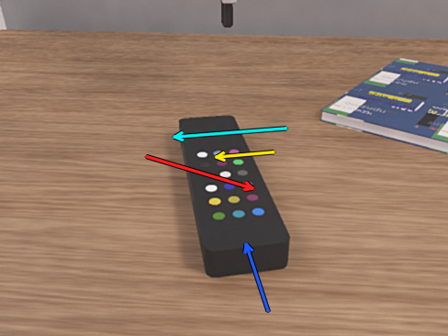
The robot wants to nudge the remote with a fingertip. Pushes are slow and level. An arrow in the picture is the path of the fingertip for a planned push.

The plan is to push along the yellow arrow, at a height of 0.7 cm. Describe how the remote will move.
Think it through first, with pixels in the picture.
The push goes from [273, 152] to [216, 157].
In the picture, it goes mostly left.
The center of mass is at [222, 178].
The push's line passes above the center of mass.
Pushing left, above the center of mass, turns it counterclockwise.
Answer: It slides, and turns counterclockwise by about 15° (seen from above).
